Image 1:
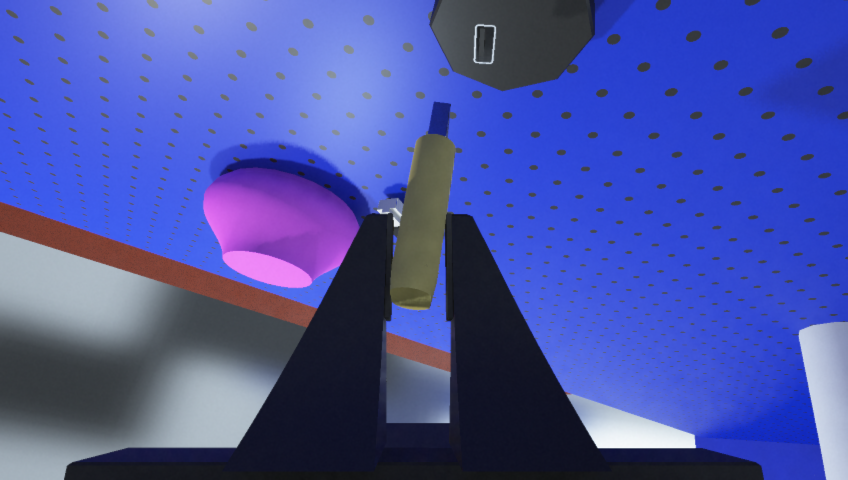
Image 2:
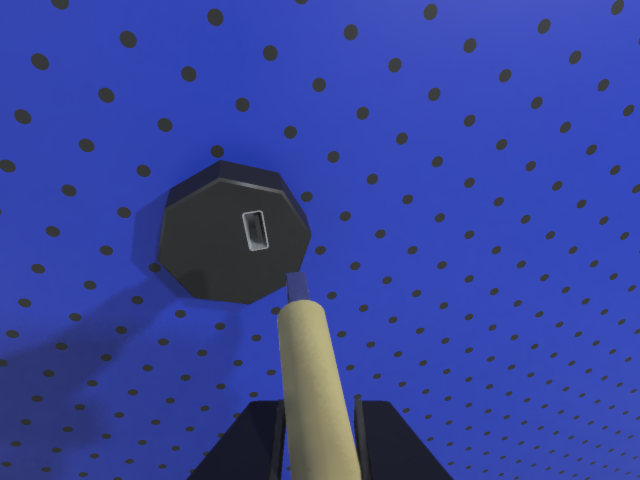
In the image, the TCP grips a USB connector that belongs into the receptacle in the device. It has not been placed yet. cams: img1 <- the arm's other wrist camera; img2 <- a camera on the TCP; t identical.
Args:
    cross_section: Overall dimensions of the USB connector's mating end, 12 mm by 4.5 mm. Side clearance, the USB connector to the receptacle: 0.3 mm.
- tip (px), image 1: (441,118)
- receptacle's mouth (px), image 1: (484,44)
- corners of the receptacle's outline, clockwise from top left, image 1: (476,25), (494,26), (491,62), (475,61)
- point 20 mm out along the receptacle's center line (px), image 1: (476,95)
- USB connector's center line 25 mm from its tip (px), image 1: (428,196)
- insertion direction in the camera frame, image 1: [0.17, -0.88, 0.44]
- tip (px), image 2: (296,291)
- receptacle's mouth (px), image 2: (255,231)
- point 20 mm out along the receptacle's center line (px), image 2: (259,272)
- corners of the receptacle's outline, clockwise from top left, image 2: (243,214), (260,211), (267,247), (251,249)
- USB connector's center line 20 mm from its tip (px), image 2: (305,356)
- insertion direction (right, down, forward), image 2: [-0.17, -0.54, 0.82]
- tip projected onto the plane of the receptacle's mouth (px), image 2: (283,227)
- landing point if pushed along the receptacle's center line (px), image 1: (456,42)

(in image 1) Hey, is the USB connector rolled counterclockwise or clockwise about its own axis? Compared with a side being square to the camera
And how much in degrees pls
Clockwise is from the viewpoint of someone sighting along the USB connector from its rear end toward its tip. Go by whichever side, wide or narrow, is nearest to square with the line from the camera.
4 degrees counterclockwise

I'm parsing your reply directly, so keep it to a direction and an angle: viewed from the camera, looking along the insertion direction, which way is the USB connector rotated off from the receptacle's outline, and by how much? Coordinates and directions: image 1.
clockwise 4°

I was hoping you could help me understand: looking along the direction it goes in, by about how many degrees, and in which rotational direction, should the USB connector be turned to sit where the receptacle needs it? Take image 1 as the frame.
4° counterclockwise

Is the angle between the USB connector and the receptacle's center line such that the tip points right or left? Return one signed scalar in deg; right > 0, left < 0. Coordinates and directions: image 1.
-1

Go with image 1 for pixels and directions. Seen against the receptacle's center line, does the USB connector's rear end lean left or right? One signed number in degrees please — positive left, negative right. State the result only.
-1

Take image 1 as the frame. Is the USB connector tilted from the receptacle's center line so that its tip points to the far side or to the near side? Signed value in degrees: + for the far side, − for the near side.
0

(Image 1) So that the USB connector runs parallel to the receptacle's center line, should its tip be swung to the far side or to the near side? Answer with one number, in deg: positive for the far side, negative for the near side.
0
